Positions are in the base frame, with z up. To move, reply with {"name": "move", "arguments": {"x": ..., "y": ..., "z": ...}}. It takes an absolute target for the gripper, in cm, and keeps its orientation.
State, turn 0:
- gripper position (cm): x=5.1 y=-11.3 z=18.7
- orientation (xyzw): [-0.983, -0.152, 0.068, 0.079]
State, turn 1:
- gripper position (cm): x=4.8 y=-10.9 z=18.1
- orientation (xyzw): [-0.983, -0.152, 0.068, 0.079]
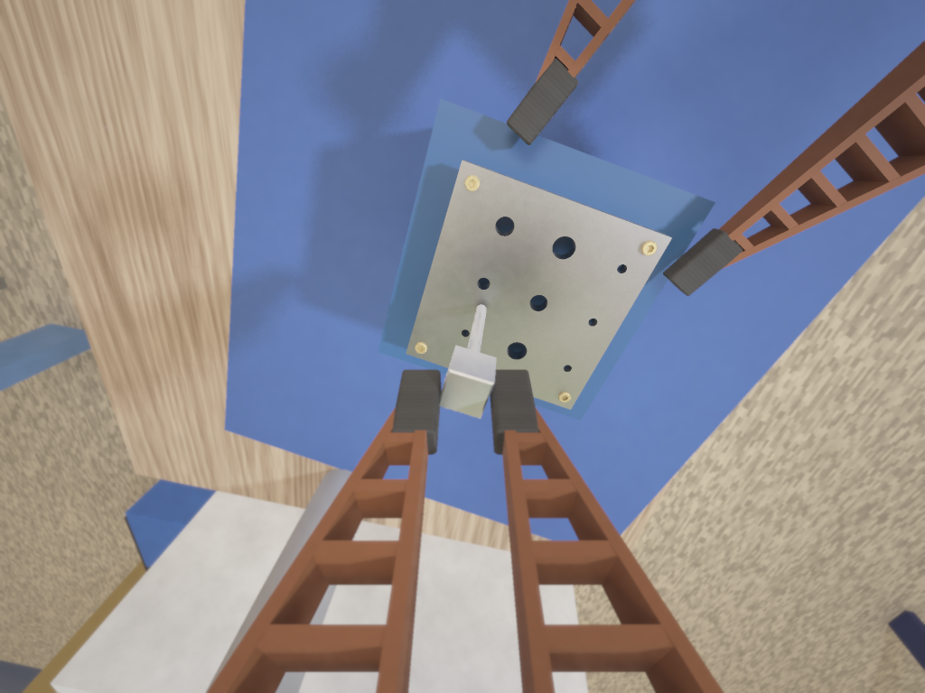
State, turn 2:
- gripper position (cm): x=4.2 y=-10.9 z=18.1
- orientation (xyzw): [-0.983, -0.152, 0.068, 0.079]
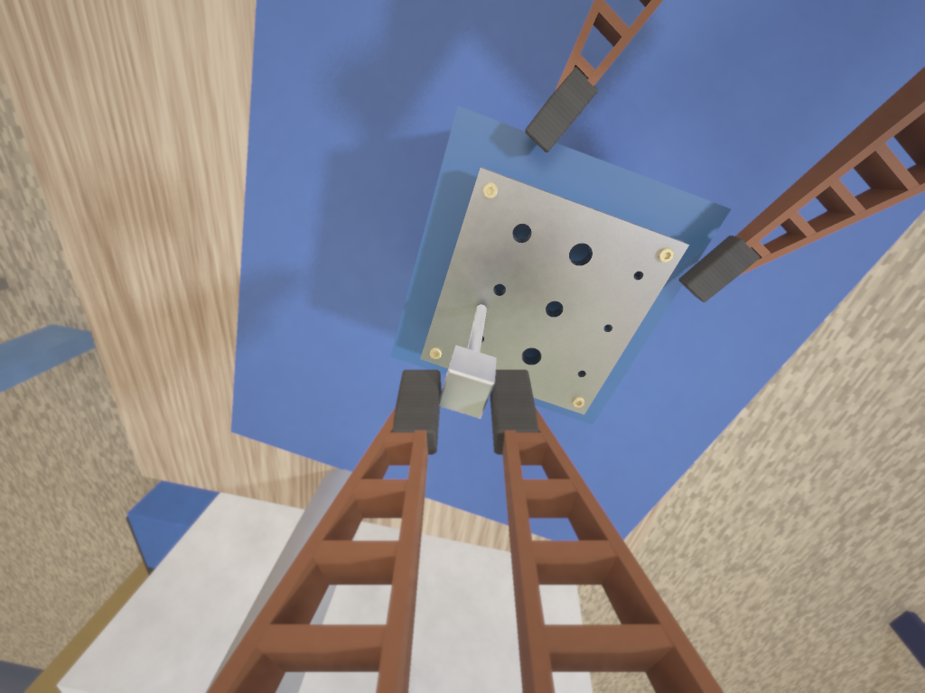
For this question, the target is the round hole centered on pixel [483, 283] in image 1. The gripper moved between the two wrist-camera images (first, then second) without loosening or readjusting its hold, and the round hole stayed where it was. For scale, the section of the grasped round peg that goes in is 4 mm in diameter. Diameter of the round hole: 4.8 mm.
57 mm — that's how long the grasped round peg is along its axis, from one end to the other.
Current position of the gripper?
x=4.2 y=-10.9 z=18.1

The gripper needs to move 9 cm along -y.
{"name": "move", "arguments": {"x": 4.2, "y": -19.9, "z": 18.1}}

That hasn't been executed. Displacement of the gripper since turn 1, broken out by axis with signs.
x=-0.6 y=0.0 z=0.0
